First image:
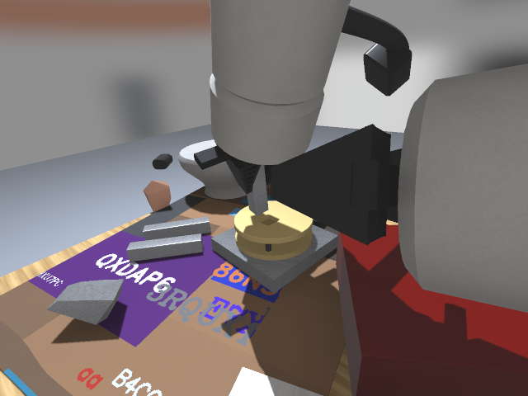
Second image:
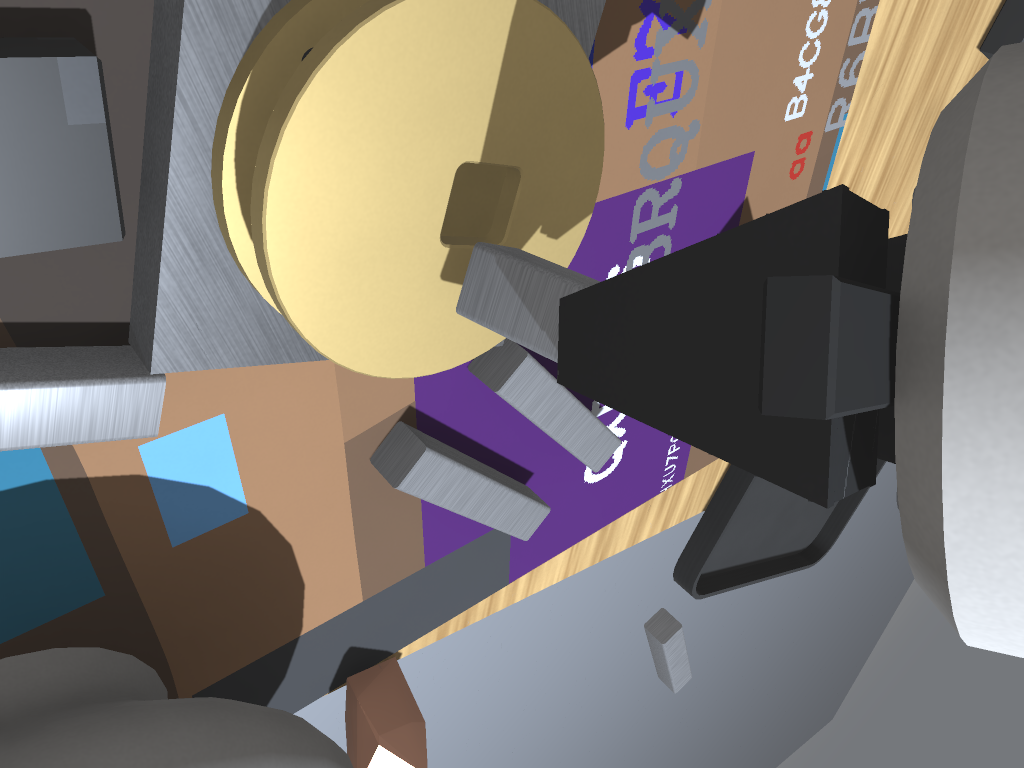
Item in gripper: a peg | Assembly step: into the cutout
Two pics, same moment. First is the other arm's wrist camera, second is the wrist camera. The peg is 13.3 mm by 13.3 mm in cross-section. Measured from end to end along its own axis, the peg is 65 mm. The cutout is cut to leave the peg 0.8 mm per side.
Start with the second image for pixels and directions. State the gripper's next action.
Tilt the peg's back end 8.4° down in the image and 5.5° toward the camera, pivoting on its tip. Turn it 8.1° counterclockwise, as seen from its back end. Shift the peg 10.4 mm up in the image and 4.9 mm toward the camera. Then slide it straight in.

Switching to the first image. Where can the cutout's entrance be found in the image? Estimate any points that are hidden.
[268, 219]

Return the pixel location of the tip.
[258, 209]

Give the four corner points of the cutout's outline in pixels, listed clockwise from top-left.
[256, 219], [268, 214], [280, 219], [267, 225]

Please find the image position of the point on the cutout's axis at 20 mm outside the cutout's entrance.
[267, 199]

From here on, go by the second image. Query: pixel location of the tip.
[489, 280]

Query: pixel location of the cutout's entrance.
[482, 207]

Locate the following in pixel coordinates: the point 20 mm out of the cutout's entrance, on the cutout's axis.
[554, 250]

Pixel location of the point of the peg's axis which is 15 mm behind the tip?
[552, 309]

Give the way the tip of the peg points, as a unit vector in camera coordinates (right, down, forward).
[-0.73, -0.39, 0.56]

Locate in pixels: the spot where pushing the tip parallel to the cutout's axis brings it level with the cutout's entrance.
[468, 266]

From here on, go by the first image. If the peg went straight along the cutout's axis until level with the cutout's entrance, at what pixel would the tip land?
[259, 215]

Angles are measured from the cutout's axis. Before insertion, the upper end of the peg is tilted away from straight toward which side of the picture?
Left

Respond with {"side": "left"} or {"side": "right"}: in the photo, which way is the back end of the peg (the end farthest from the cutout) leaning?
{"side": "left"}
